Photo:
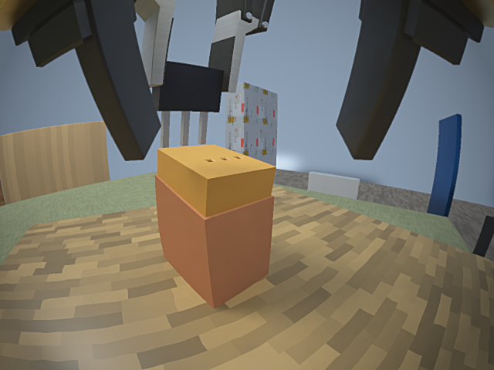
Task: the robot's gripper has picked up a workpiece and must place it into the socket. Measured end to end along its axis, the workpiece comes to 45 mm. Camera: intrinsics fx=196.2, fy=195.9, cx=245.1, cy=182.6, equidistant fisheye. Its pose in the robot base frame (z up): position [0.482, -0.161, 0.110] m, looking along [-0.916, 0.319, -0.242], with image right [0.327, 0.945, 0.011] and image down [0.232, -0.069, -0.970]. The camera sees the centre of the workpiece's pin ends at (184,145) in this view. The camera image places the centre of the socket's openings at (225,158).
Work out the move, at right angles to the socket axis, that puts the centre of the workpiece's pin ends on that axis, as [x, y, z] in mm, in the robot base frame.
[-10.4, 27.7, -0.5]
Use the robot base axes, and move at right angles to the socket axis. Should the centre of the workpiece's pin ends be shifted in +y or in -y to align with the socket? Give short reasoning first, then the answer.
Move right ≈ 25.9 mm, along [0.14, 0.99, -0.10]
Move away from the camera ≈ 14.3 mm, along [-0.98, 0.15, 0.14]
y: 25.9 × 0.99 + 14.3 × 0.15 = 27.8 mm
Answer: +y
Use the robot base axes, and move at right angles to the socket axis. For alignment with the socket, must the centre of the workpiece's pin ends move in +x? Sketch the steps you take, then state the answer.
Move right ≈ 25.9 mm, along [0.14, 0.99, -0.10]
Move away from the camera ≈ 14.3 mm, along [-0.98, 0.15, 0.14]
x: 25.9 × 0.14 + 14.3 × -0.98 = -10.4 mm
Answer: no
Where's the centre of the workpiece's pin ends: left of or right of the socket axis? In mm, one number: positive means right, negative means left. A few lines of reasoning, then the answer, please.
Leading end at (184,145), socket at (225,158)
Gap along the axis ≈ 10.1 mm
Pushed straight in, it lands at (183,162)
Its miss has a component of 41.5 px left
Scale that way ≈ 1.6 px/mm
Offset = 41.5 / 1.6 = 25.9 mm
Answer: -25.9
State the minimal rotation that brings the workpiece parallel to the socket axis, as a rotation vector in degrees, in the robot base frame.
[-1, 0, 0]
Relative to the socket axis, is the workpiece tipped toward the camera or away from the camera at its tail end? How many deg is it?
toward, 1°
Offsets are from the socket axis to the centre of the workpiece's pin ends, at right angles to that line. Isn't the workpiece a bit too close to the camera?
Yes
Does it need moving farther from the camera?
Yes.
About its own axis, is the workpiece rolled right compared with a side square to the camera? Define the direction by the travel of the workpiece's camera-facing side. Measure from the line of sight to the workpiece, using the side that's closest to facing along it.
yes
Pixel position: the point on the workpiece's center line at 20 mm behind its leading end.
(186,110)
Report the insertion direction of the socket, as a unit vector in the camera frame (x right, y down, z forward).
[-0.13, 0.93, 0.36]
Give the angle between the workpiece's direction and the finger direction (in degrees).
0°
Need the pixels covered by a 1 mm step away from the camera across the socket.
0.4
